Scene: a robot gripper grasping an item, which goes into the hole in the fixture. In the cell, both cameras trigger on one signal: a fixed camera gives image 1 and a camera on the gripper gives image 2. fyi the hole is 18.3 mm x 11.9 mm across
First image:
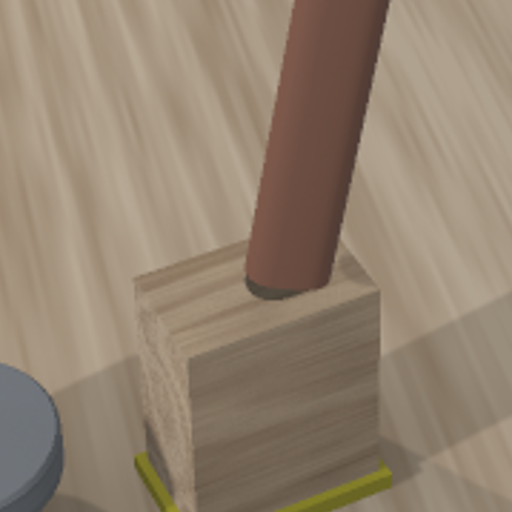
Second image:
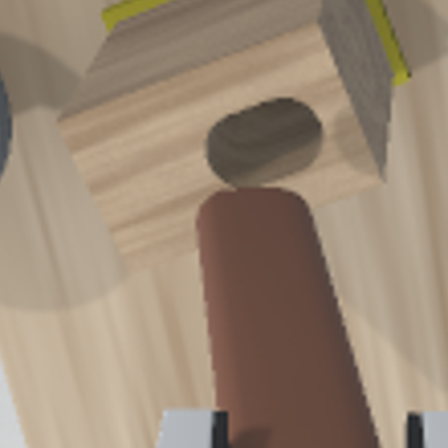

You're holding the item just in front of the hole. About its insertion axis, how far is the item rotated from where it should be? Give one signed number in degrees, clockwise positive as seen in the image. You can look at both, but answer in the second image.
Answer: +23°

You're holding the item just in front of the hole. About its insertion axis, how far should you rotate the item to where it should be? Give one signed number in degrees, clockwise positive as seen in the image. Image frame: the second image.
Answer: -23°

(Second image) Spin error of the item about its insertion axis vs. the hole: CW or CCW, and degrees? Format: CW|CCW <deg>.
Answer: CW 23

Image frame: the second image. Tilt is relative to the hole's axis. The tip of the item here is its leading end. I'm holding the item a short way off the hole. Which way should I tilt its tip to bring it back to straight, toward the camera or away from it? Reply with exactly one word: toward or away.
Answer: toward

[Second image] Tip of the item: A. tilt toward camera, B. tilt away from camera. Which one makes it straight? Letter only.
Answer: A

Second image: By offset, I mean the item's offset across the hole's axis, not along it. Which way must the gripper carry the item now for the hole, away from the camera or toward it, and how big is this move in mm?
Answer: Toward the camera, 9 mm.

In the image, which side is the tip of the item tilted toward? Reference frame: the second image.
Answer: Left

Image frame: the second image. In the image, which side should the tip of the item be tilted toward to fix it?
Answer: Right

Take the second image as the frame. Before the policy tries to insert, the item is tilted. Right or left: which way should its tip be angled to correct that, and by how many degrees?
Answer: Right, 9 degrees
